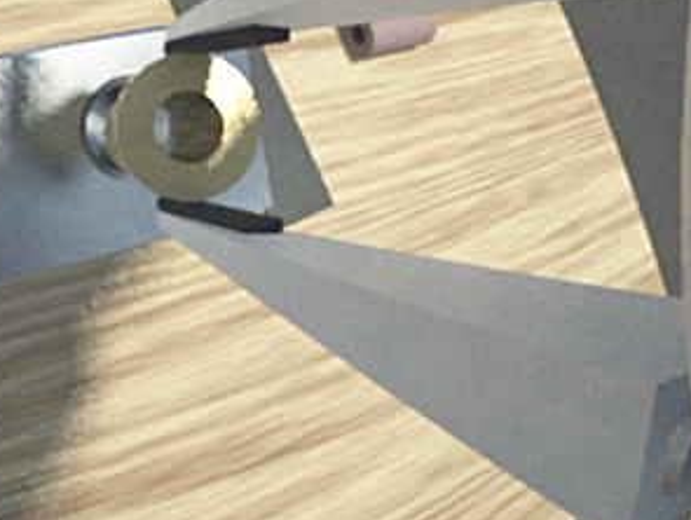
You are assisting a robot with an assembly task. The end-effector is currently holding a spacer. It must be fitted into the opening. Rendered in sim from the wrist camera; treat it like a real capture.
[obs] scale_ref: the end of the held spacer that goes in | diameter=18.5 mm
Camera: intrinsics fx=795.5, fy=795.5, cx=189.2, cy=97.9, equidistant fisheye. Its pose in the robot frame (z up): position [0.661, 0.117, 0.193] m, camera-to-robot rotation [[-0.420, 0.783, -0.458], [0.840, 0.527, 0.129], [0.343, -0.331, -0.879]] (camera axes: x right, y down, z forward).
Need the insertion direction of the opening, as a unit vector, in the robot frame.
[-0.22, -0.23, -0.95]

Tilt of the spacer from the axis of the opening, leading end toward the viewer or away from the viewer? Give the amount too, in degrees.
Away, 10°

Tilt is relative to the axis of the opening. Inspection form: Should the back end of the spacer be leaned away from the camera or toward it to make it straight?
The back end should be leaned 10° away from the camera.

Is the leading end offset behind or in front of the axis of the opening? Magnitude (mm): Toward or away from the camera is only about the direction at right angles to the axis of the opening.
Behind, 0.6 mm

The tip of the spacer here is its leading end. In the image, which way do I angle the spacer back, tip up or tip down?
Tip up

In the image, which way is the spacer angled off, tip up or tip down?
Tip down
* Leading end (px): (147, 132)
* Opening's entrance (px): (131, 128)
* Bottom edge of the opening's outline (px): (129, 172)
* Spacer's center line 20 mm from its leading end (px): (170, 129)
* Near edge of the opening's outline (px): (89, 125)
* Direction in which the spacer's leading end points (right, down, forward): [-0.26, 0.07, 0.96]
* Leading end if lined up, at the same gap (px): (144, 128)
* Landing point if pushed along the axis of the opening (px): (134, 131)
